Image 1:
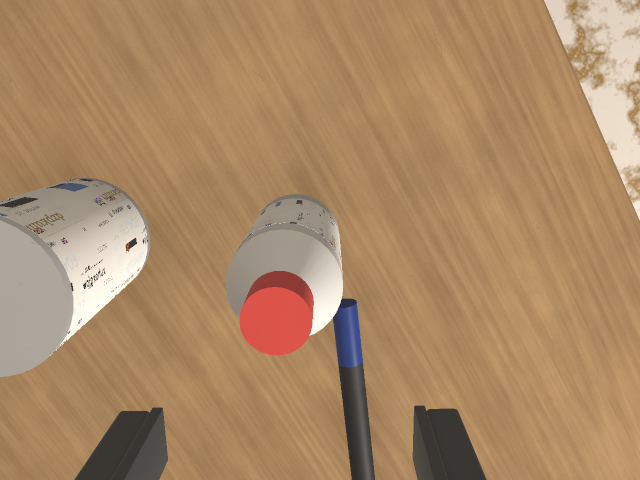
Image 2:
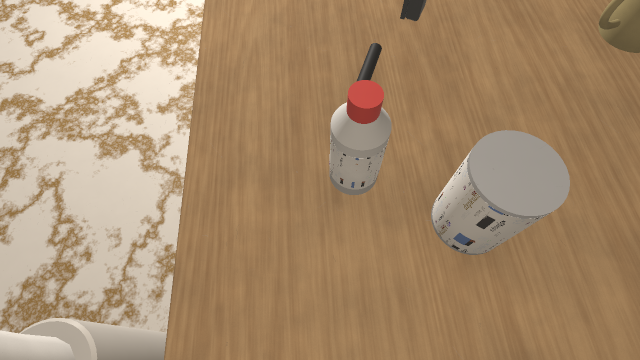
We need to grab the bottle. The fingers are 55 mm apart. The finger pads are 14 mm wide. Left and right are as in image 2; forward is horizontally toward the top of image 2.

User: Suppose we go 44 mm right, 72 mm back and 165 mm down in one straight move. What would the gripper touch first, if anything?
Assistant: Nothing
